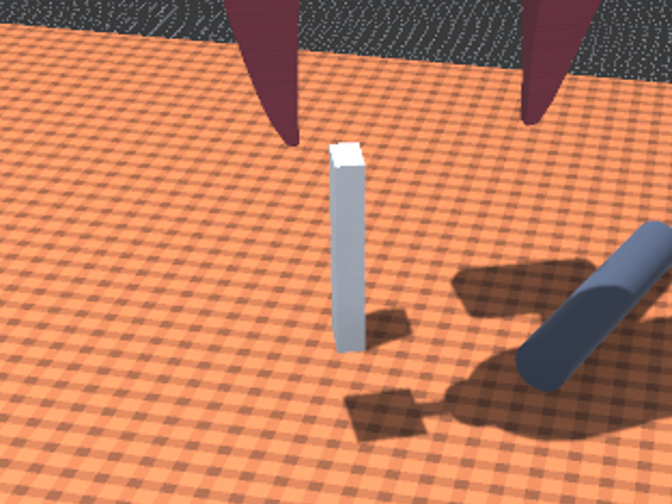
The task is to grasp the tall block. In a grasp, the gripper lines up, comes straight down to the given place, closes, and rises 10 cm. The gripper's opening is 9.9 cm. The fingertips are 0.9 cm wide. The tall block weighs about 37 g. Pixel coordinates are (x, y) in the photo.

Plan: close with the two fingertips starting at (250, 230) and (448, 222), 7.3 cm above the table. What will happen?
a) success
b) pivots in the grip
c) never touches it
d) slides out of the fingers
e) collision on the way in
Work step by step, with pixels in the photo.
Way in: clear.
The fingers overlap it by 3.6 cm from their tips.
Width at the pads: 1.5 cm
Once gripped, the pads press on it head-on.
Weight: about 37 g
Center of mass: (347, 250), 1.1 cm horizontally from the middle of where it's gripped
The pads can hold that.
Answer: a
